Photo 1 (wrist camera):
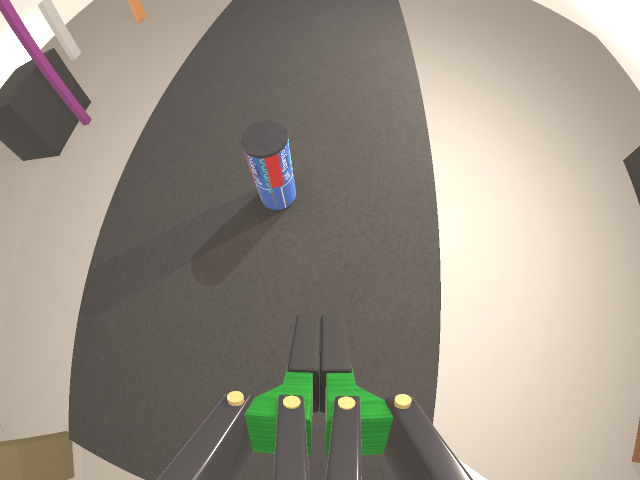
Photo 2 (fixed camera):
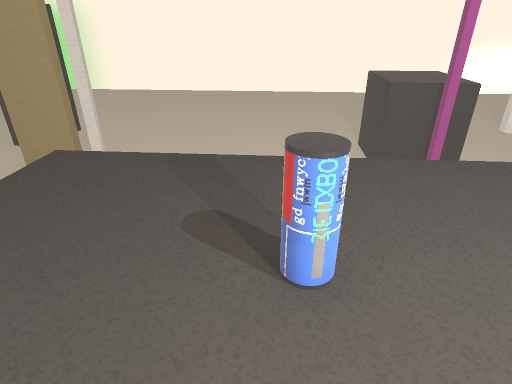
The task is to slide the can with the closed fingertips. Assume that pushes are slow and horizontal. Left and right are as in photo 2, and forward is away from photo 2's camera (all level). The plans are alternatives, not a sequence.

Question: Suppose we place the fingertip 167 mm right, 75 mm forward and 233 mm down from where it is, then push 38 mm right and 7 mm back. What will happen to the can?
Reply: It slides along, and stays upright.

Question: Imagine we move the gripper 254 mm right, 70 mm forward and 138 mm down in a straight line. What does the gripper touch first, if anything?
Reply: The can

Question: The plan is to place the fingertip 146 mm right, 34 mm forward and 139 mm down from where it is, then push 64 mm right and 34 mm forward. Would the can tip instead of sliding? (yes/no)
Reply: yes

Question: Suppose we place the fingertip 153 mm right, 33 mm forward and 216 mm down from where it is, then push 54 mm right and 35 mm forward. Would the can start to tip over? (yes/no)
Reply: no

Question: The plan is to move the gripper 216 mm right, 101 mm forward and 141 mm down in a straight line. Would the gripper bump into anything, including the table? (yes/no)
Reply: yes

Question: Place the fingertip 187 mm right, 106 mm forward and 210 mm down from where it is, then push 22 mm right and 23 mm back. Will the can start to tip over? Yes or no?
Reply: No
